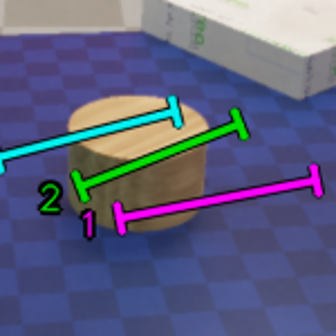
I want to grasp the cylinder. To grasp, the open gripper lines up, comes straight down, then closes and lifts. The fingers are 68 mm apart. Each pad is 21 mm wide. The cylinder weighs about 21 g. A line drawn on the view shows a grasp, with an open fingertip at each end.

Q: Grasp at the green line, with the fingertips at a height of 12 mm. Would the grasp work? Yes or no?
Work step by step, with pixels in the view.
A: Open fingertips: (80, 186) and (239, 124)
Way in: clear.
The fingers overlap it by 12 mm from their tips.
Width at the pads: 42 mm
Once gripped, the pads press on it head-on.
Weight: about 21 g
Center of mass: (136, 161), 1 mm horizontally from the middle of where it's gripped
The pads can hold that.
Answer: Yes
